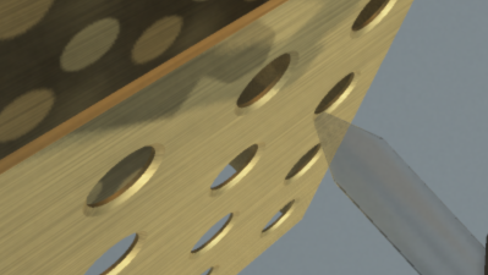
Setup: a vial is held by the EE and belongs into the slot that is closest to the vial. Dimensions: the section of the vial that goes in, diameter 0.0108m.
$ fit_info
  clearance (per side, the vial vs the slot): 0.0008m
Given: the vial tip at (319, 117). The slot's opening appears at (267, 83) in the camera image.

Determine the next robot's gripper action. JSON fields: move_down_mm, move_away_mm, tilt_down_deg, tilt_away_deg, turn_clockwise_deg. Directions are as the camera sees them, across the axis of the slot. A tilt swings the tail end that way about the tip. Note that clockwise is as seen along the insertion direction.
{"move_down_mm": 1.8, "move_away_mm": 4.0, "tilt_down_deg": -5, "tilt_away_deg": 2, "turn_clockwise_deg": 0}
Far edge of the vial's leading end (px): (321, 119)
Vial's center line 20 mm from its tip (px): (401, 205)
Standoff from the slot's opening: 11 mm
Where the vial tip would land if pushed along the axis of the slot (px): (269, 71)
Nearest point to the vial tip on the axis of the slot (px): (316, 129)
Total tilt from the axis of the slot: 5°
